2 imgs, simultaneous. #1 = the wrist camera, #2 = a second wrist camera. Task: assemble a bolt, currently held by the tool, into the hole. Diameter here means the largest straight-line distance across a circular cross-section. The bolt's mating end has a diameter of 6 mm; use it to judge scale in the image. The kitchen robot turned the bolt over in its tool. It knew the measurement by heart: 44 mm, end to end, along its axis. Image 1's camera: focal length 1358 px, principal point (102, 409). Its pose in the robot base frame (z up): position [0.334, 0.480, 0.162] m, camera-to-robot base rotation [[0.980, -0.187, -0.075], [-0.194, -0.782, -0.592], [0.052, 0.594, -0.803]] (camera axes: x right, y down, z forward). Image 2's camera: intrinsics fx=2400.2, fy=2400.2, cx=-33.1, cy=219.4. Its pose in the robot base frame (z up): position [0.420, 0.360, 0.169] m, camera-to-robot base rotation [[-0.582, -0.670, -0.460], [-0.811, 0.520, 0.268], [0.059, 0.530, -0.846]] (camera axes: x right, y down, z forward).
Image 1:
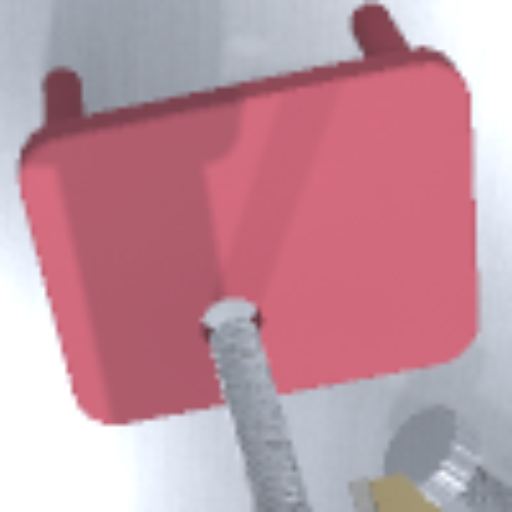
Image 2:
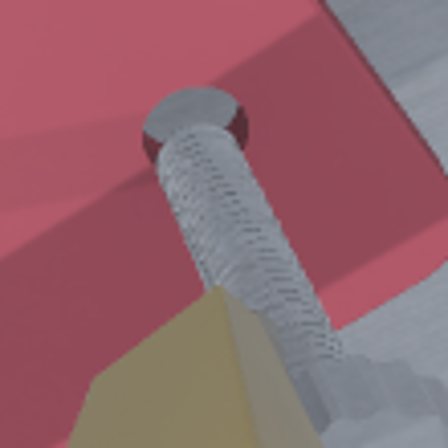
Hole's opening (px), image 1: (231, 325)
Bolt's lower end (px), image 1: (234, 336)
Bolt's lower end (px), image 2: (197, 160)
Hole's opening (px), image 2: (195, 133)
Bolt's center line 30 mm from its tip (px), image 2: (306, 390)
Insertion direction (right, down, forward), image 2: [-0.06, -0.53, 0.85]
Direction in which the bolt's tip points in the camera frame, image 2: [-0.12, -0.46, 0.88]
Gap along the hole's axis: 3.1 mm
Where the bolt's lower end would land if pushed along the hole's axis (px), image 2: (191, 137)
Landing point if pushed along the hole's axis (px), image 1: (230, 322)
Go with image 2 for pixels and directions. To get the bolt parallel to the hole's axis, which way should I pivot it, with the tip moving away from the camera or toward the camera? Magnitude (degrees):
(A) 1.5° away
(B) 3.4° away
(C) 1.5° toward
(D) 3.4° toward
D
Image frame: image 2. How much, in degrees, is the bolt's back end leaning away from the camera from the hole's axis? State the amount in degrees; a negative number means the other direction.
-3.4
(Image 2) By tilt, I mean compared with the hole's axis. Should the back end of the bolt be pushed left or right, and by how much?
Left, 4.8°
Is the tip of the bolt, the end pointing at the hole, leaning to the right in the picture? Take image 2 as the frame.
No
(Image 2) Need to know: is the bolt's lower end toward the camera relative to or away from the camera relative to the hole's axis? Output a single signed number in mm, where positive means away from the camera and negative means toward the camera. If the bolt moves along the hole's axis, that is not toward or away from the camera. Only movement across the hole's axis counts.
0.2
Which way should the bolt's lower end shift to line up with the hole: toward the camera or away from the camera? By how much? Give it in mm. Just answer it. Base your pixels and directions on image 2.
Toward, 0.2 mm
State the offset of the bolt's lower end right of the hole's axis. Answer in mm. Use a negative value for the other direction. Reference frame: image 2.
-0.4
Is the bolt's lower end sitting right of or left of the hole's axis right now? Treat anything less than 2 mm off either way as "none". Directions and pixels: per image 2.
none
